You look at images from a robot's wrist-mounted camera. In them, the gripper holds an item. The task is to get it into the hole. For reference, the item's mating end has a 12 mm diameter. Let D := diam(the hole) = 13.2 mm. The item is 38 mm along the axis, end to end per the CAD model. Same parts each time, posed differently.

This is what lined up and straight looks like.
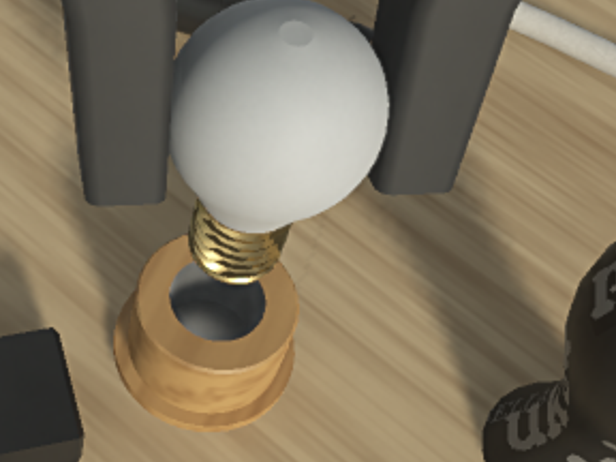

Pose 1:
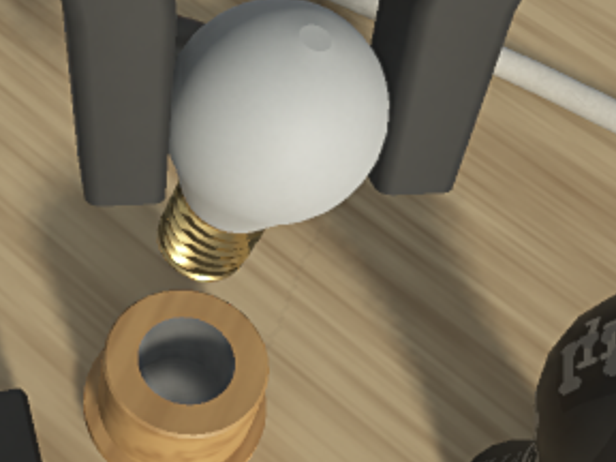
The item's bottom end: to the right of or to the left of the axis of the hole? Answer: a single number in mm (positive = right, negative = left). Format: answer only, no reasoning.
-2
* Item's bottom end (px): (200, 243)
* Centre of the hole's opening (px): (186, 360)

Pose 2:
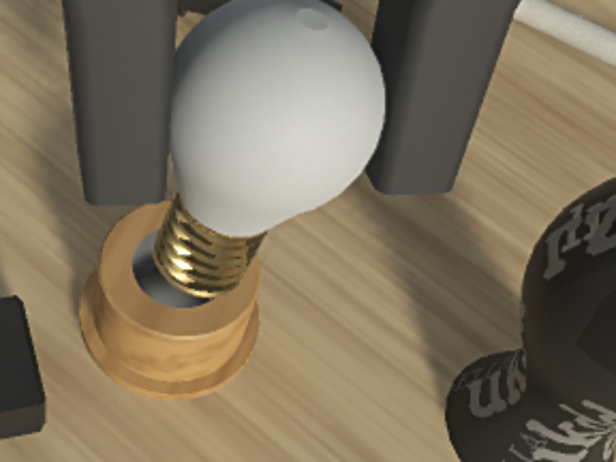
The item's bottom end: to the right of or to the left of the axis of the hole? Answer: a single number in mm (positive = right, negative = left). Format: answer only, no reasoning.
+2
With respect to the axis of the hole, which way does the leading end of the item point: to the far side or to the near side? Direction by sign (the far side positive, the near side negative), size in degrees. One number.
-11
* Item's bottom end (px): (196, 262)
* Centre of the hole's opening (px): (180, 266)

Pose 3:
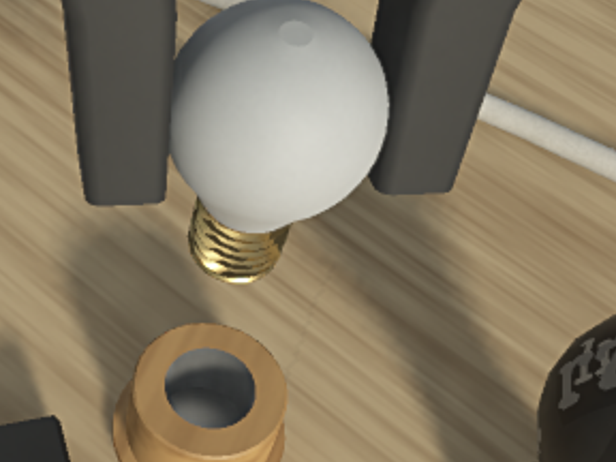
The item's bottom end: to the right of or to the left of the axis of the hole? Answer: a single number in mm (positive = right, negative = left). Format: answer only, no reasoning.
-2
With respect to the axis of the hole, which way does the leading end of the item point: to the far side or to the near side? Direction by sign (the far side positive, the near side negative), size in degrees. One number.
+3
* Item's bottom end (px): (233, 245)
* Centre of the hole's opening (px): (210, 387)

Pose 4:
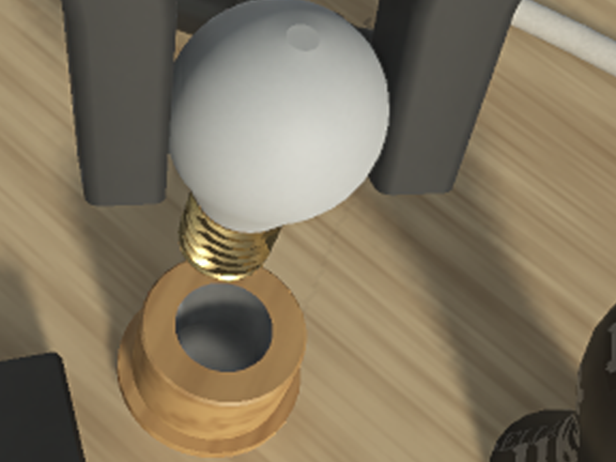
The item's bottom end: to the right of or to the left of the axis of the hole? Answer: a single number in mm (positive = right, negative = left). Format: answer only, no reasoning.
-4
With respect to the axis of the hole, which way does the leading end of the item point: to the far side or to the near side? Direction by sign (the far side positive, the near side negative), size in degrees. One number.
-2
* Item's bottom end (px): (222, 242)
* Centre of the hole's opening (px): (224, 326)

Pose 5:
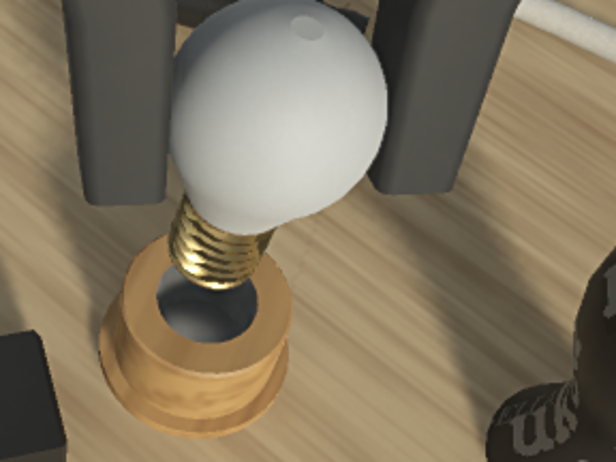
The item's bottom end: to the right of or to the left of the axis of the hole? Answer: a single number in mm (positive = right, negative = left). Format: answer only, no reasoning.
-1
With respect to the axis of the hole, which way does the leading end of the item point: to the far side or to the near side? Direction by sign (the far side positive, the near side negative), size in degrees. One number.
-5
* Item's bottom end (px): (211, 252)
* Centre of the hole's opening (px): (207, 298)

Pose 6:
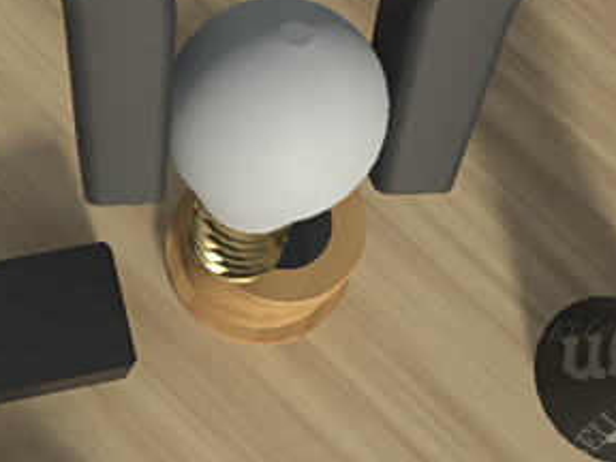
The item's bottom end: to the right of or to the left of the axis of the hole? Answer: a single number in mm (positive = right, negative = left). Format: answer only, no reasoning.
-7
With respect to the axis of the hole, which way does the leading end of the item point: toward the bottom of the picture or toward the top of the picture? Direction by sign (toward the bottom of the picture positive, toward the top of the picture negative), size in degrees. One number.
+15
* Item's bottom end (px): (233, 245)
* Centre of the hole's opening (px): (282, 220)

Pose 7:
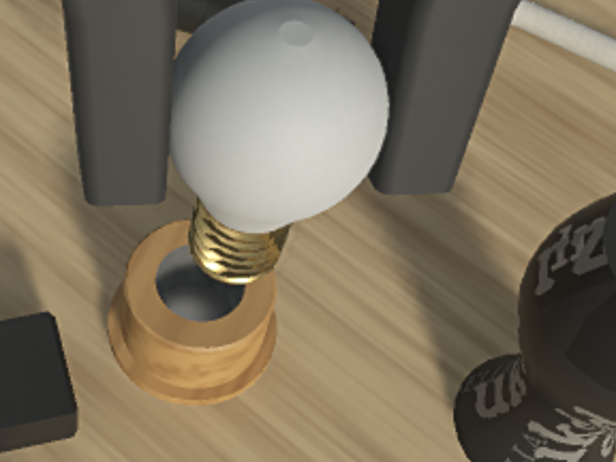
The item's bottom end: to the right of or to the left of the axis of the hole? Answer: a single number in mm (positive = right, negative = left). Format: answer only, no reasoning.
+3
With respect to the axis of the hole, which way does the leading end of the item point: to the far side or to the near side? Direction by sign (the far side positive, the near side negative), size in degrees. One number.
-2
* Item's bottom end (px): (233, 245)
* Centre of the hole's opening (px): (200, 281)
